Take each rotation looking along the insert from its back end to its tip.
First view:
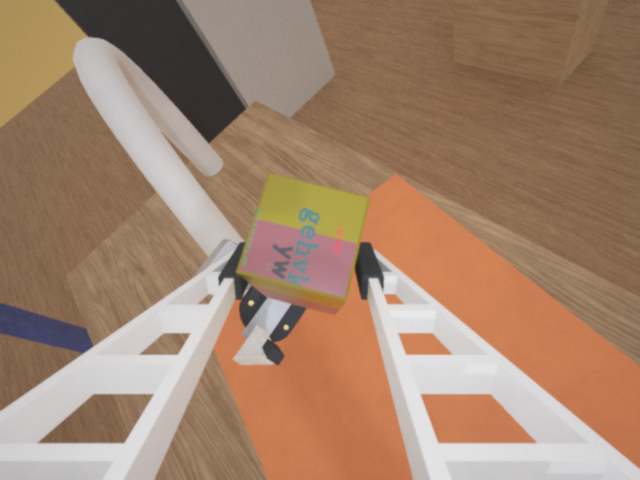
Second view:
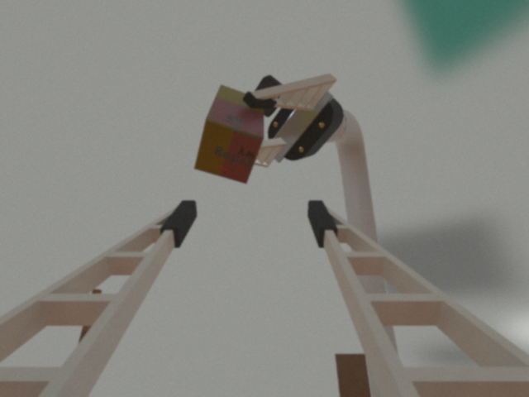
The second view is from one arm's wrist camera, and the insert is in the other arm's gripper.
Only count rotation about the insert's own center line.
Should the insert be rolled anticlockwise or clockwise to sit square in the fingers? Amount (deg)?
14 degrees anticlockwise
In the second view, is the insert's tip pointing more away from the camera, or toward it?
toward
